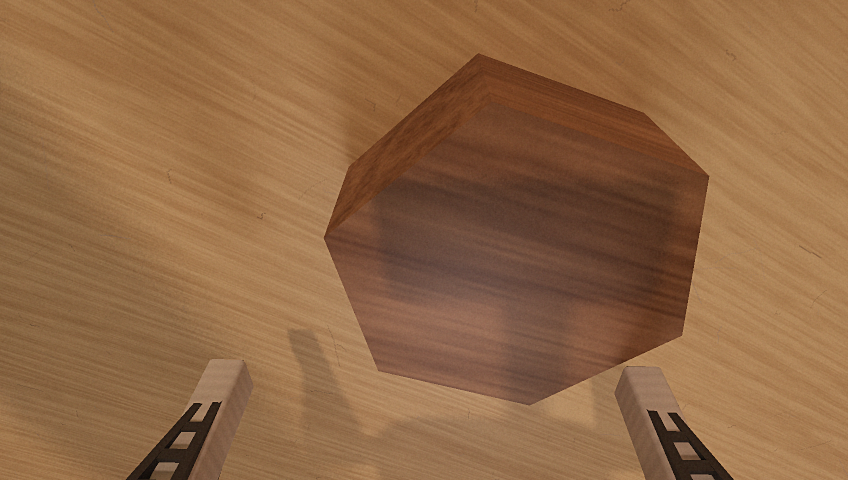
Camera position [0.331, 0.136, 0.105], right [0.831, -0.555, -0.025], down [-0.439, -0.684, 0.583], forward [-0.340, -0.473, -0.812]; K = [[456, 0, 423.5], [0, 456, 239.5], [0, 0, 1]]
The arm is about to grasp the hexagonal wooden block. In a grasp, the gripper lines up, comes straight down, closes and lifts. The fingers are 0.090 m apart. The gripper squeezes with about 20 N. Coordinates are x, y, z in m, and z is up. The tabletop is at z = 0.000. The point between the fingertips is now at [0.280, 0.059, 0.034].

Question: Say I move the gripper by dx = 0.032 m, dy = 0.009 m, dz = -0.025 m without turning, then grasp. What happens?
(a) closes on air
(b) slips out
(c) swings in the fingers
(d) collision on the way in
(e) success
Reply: e
